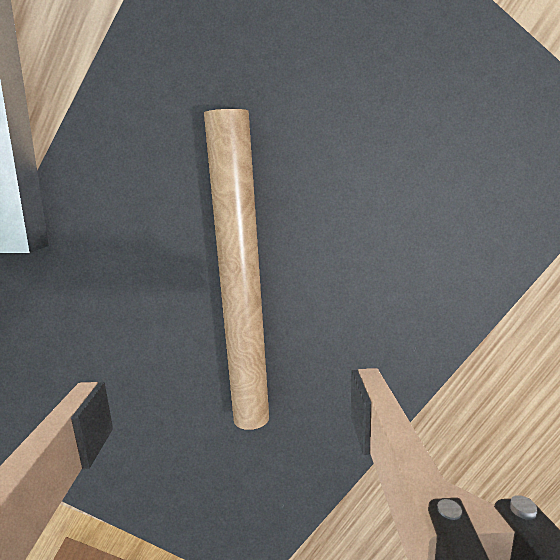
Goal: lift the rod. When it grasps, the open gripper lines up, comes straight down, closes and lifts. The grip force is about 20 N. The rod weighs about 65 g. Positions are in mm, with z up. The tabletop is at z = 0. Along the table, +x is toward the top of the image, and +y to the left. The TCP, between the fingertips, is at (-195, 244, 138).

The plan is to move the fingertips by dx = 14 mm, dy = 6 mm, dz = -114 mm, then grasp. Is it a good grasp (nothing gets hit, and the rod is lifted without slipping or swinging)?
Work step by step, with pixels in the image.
Open fingertips: (167, 279) and (306, 272)
Their height above the table: 24 mm
Way in: clear.
The fingers overlap it by 2 mm from their tips.
They meet a corner or a slope.
That's too steep for friction to hold.
Answer: No
